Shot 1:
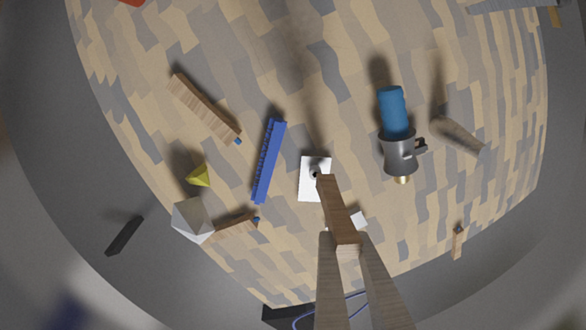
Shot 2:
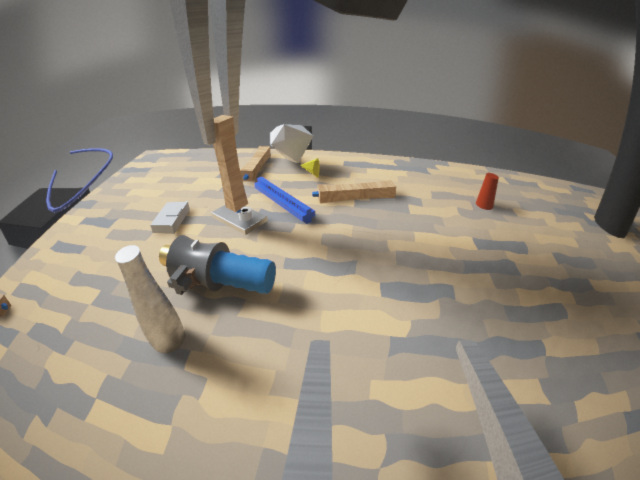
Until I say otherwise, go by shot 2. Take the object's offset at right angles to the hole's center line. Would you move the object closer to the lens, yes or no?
No
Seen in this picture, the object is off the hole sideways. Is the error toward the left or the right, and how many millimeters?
Toward the left, 5 mm
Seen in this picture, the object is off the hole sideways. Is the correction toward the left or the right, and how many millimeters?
Toward the right, 5 mm
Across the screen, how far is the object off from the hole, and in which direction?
5 mm to the left
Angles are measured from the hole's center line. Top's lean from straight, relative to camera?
2° toward the camera.
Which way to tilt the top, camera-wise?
Away from the camera.
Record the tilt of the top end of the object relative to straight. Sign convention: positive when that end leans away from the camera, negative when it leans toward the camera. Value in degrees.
-2°
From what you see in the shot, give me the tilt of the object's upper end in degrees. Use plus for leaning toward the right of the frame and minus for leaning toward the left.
-3°
